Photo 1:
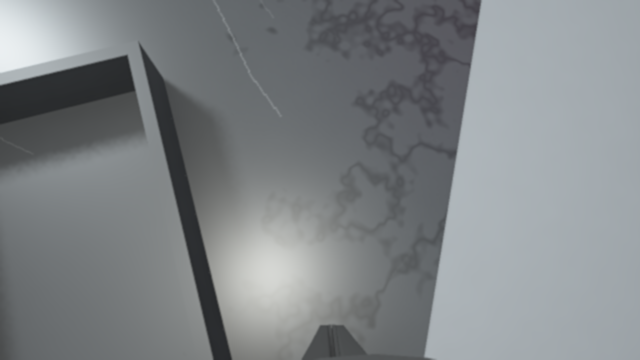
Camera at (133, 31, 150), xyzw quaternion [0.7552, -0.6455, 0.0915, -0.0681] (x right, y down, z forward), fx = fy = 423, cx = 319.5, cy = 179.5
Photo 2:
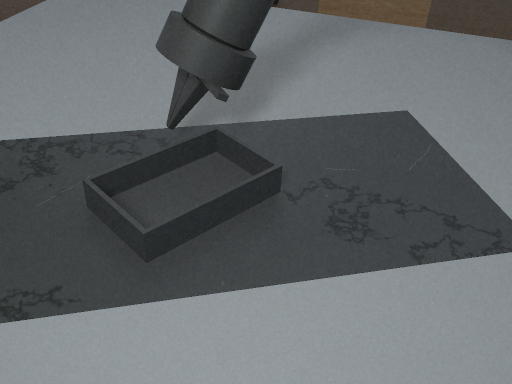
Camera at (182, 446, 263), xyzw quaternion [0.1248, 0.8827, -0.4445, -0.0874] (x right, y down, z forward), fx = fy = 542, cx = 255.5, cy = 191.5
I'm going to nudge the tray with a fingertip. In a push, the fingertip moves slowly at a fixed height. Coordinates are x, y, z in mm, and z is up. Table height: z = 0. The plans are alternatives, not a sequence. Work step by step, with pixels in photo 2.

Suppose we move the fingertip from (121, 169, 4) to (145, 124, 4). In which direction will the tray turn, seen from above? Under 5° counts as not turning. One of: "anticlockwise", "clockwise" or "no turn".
Center of mass: (186, 190)
Path: (205, 250) to (160, 217)
Looking along the push, its line passes 32 mm left of the center of mass.
Pushing on the left turns it clockwise.
Answer: clockwise

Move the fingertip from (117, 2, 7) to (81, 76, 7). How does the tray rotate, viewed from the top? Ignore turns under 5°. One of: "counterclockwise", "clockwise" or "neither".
Center of mass: (186, 190)
Path: (169, 130) to (226, 168)
Looking along the push, its line passes 46 mm left of the center of mass.
Pushing on the left turns it clockwise.
Answer: clockwise

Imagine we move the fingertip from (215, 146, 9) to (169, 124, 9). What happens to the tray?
Center of mass: (186, 190)
Path: (63, 247) to (127, 217)
The line of the push goes through the center of mass.
That leaves almost no lever to turn it.
Answer: It slides along with almost no turn.

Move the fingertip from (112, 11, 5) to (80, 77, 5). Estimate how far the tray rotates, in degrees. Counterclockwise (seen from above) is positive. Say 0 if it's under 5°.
Center of mass: (186, 190)
Path: (176, 137) to (227, 171)
Looking along the push, its line passes 47 mm left of the center of mass.
Pushing on the left turns it clockwise.
Answer: -28

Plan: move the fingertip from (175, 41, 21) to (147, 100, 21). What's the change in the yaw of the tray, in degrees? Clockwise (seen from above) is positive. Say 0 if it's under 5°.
Center of mass: (186, 190)
Path: (107, 147) to (151, 181)
Looking along the push, its line passes 23 mm right of the center of mass.
Pushing on the right turns it counterclockwise.
Answer: -17
